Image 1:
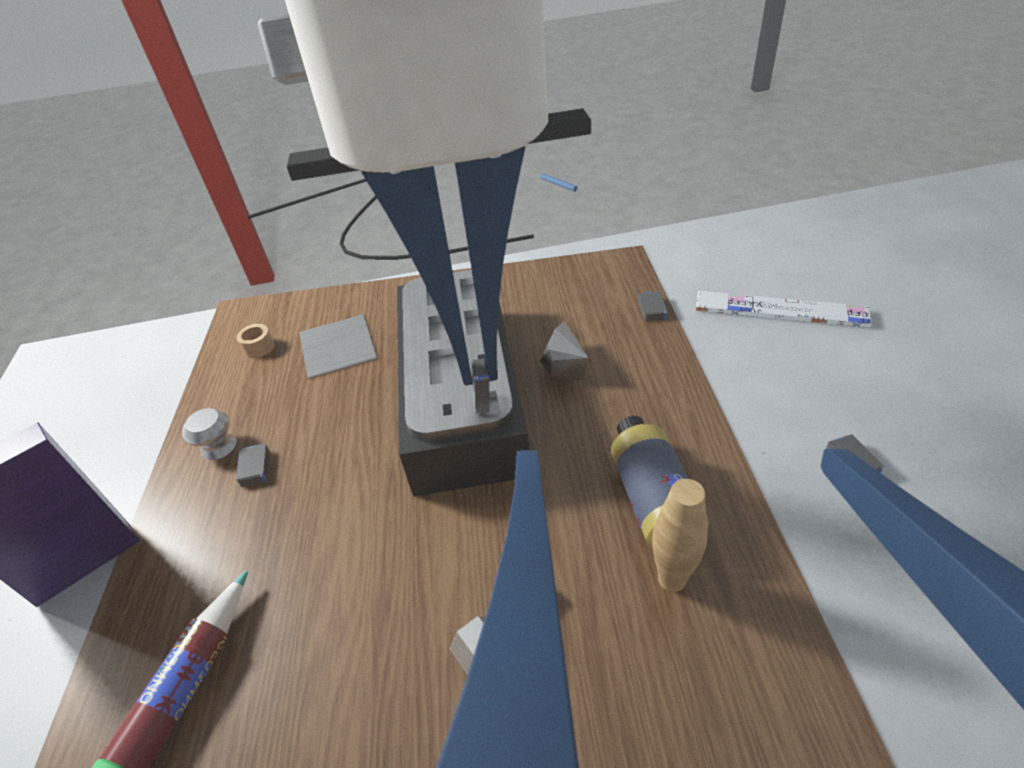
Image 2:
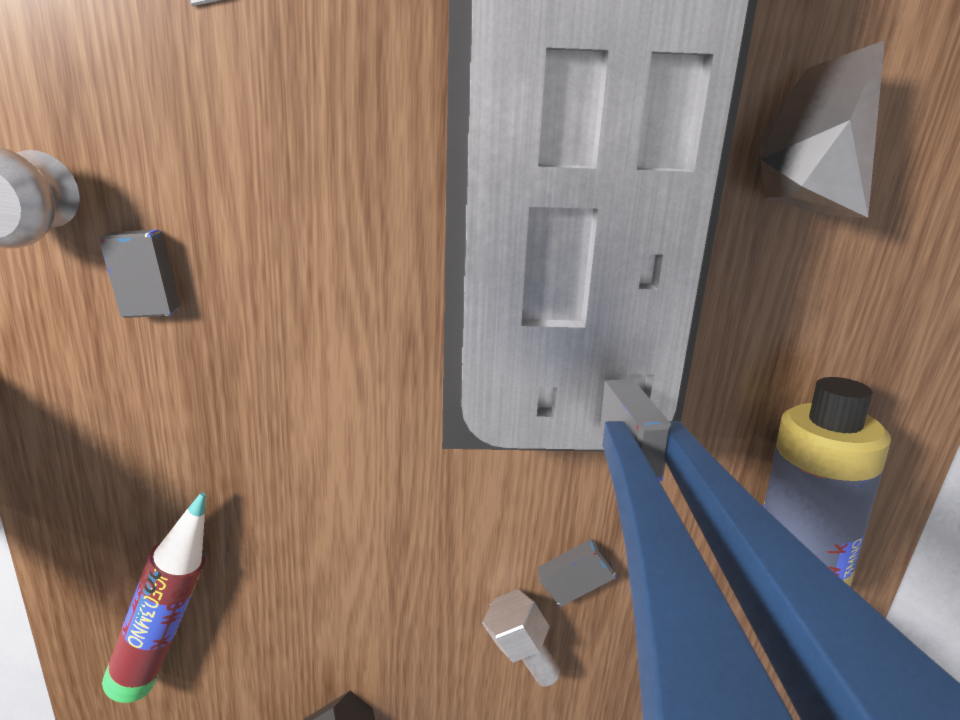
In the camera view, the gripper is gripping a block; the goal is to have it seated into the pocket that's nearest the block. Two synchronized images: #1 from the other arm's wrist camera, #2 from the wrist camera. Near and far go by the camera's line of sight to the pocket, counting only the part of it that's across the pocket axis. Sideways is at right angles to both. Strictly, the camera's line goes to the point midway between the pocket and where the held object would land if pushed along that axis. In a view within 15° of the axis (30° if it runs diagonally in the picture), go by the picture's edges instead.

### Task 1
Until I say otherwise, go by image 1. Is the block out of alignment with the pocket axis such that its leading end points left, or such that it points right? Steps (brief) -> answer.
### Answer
Leading end at (480, 403)
20 mm back along its center line: (480, 374)
If it were straight, that would be at (475, 375)
The difference has a component of 4.3 px right
At about 2.03 px/mm, that's 4.3 / 2.03 = 2.1 mm
Its tail end leans asin(2.1 / 20) = 6° that way, so its leading end points left
So: Left
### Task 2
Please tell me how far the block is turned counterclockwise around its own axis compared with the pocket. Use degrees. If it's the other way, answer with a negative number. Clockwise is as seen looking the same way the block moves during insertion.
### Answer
2
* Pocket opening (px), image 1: (489, 402)
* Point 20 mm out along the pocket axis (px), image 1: (484, 374)
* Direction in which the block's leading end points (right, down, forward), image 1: [-0.02, 0.73, 0.68]
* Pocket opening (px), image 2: (631, 403)
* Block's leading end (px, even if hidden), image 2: (614, 404)
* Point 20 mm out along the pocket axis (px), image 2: (654, 444)
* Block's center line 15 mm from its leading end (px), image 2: (636, 433)
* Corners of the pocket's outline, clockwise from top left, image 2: (617, 373), (654, 374), (644, 432), (609, 432)
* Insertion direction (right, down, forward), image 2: [-0.02, -0.38, 0.92]
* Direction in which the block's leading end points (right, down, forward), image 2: [-0.13, -0.38, 0.91]
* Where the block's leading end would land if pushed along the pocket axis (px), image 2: (614, 403)
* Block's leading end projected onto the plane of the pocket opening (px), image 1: (480, 404)
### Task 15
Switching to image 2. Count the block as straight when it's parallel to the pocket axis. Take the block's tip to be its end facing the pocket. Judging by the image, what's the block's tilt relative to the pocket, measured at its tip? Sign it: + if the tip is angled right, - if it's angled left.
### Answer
-5°
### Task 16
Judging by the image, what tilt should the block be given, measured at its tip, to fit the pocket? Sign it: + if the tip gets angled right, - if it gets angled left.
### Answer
5°
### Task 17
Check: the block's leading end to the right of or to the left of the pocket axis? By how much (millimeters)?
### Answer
3.8 mm left
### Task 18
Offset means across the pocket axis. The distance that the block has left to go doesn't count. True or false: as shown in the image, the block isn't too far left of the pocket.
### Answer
False
